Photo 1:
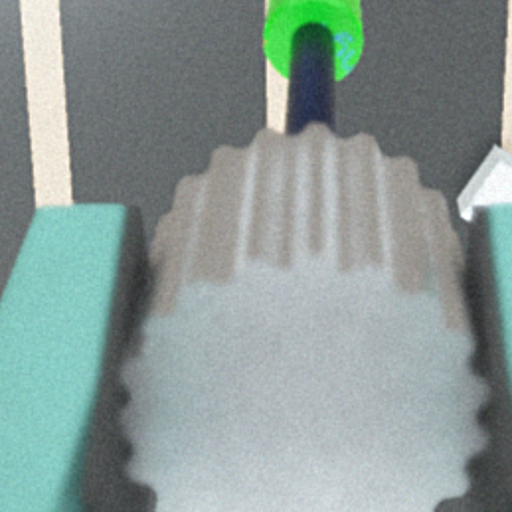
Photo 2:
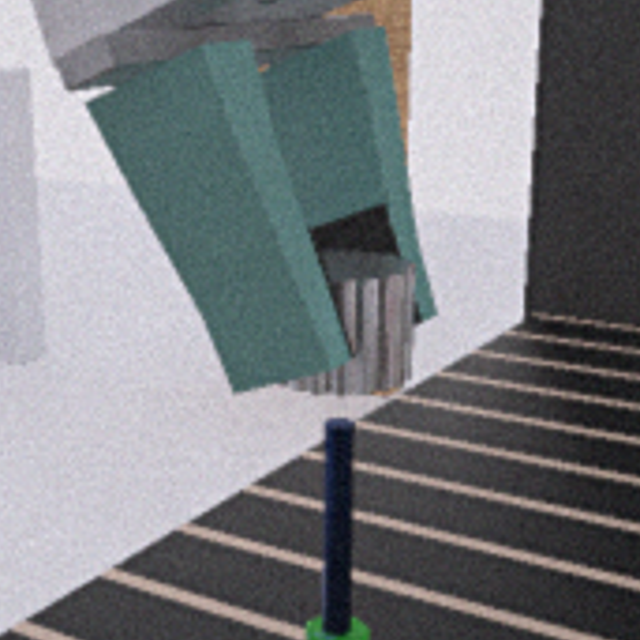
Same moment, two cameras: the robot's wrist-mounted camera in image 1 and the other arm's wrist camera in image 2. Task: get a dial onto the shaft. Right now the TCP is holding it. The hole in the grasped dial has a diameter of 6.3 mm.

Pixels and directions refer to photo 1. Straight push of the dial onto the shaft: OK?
Yes. It's lined up and straight, so slide it straight on.
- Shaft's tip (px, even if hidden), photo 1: (308, 208)
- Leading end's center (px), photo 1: (307, 263)
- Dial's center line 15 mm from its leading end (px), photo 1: (304, 365)
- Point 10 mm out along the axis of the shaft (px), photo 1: (307, 262)
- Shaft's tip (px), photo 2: (339, 422)
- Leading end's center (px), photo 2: (339, 373)
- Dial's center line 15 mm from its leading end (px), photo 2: (340, 298)
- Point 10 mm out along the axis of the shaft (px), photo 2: (340, 373)
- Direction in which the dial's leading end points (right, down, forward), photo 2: [0.03, 0.96, 0.29]
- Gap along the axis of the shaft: 10.0 mm
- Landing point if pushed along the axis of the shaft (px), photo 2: (339, 422)
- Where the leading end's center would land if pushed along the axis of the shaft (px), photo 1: (308, 209)
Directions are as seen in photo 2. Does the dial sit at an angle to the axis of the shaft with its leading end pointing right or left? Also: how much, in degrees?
0.0°
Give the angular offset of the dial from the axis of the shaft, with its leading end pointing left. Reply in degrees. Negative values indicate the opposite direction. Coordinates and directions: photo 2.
0.0
